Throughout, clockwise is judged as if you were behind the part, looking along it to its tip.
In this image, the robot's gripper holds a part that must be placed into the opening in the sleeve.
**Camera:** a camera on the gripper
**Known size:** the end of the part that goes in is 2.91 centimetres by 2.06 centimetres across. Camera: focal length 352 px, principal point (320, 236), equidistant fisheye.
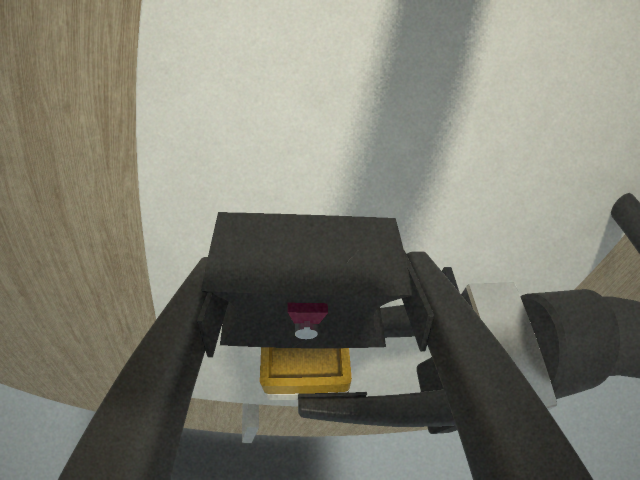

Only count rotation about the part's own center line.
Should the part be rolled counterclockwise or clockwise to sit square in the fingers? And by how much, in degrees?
0°
